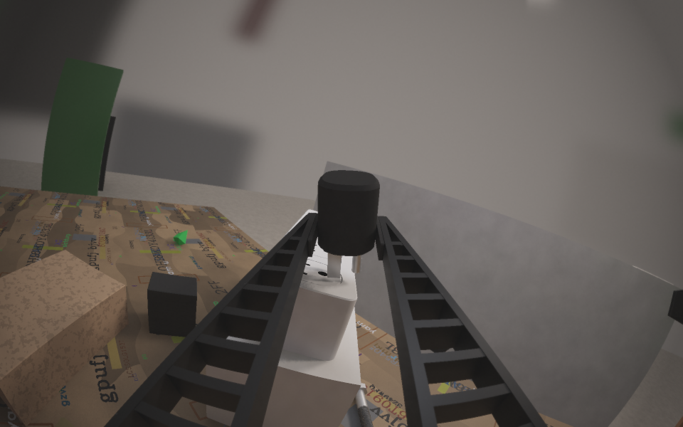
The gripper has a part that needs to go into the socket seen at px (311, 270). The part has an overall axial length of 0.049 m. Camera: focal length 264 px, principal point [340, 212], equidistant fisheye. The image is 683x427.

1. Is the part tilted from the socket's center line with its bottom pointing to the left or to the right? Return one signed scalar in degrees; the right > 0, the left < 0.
13

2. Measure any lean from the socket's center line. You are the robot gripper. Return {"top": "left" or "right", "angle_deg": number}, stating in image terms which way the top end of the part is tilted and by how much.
{"top": "left", "angle_deg": 13}

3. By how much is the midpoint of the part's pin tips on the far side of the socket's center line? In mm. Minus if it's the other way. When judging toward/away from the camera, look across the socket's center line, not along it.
2

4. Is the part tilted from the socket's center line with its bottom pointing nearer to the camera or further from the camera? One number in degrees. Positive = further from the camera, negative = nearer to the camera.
14

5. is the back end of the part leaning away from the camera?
no

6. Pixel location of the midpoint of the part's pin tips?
[344, 270]

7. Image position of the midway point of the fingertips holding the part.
[347, 221]

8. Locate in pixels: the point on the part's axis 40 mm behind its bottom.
[348, 195]

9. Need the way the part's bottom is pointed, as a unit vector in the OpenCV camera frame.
[-0.04, 0.93, 0.36]

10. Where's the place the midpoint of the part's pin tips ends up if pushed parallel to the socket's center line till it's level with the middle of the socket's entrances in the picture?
[342, 278]

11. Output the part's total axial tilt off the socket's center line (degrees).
19 deg
